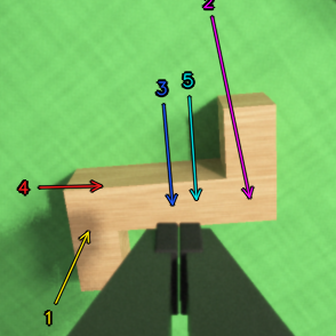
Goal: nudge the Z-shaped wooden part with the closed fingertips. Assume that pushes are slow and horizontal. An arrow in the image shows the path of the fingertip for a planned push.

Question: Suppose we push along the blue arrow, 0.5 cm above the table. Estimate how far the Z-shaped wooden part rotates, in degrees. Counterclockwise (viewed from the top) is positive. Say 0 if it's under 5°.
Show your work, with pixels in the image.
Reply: The push goes from (163, 104) to (172, 204).
In the image, it goes mostly down.
The center of mass is at (171, 192). Projected to the push's height, it's at (171, 184).
The push's line passes through the center of mass.
Pushing down, through the center of mass, slides it with almost no turn.
Answer: 0
